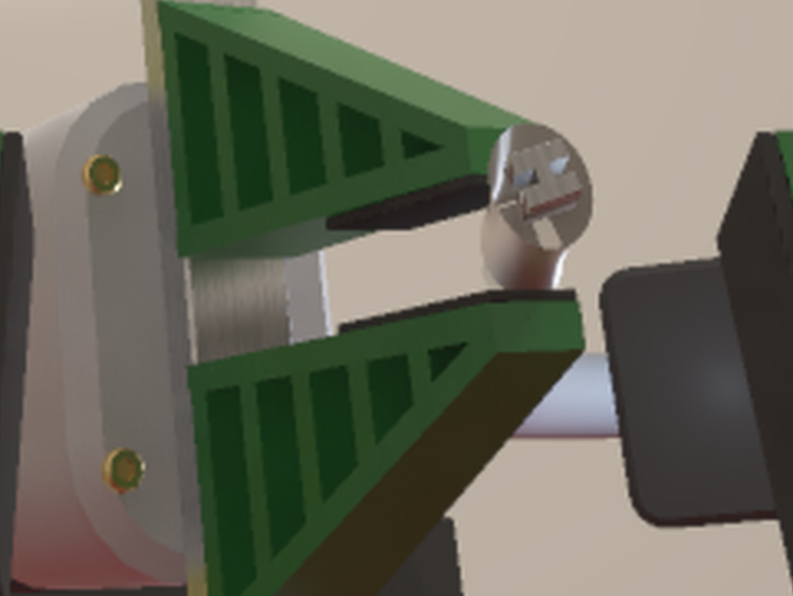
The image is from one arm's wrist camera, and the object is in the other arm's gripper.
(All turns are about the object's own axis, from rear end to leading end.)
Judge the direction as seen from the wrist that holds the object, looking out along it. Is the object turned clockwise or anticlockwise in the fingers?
Clockwise
